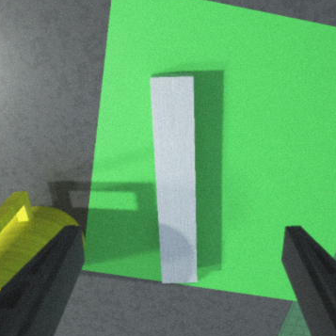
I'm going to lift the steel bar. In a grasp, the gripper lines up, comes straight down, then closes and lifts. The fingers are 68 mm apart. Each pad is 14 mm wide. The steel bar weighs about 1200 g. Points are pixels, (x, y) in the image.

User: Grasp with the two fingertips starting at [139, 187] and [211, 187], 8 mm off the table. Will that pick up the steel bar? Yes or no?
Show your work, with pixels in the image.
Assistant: Way in: clear.
The fingers overlap it by 12 mm from their tips.
Width at the pads: 35 mm
Once gripped, the pads press on it head-on.
Weight: about 1200 g
Center of mass: [176, 186], 3 mm horizontally from the middle of where it's gripped
The pads can hold that.
Answer: Yes
